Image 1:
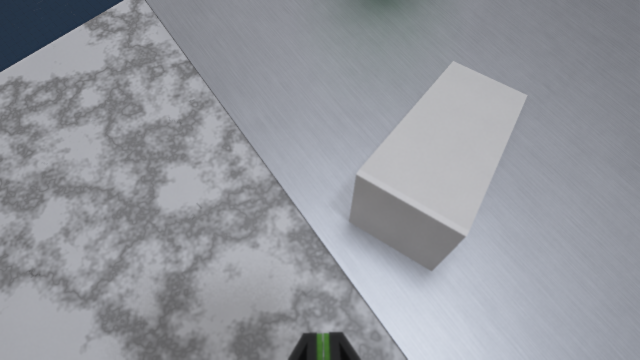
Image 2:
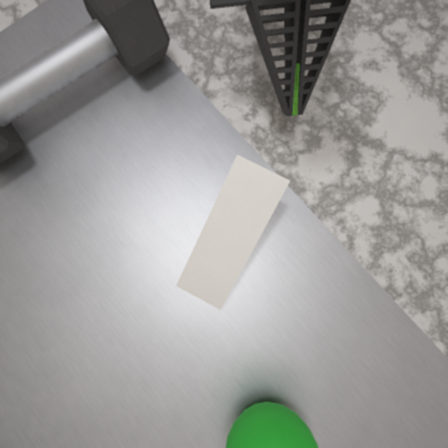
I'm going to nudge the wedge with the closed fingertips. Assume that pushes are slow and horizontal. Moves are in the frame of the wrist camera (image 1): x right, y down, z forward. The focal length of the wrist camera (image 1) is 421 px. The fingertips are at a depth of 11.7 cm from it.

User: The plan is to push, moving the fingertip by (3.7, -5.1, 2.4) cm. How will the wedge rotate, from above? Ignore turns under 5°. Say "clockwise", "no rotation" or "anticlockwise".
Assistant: no rotation

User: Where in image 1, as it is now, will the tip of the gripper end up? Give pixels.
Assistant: (433, 165)

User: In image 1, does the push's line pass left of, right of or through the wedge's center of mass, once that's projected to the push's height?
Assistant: Through it
